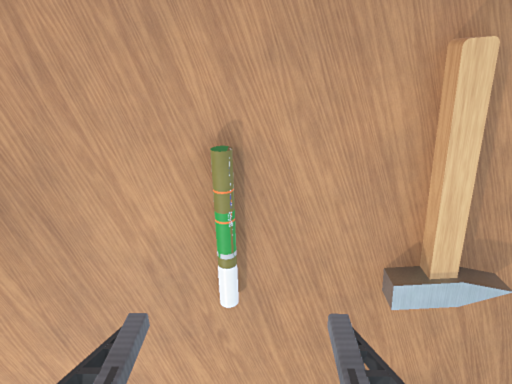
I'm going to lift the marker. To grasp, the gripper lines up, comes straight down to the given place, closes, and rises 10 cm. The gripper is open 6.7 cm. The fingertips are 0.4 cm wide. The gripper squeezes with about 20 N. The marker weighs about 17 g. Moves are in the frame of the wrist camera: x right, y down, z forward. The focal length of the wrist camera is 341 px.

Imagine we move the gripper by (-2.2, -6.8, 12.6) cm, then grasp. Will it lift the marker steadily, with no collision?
Yes.

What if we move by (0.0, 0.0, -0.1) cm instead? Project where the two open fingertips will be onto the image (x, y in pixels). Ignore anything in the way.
(148, 319) and (327, 320)
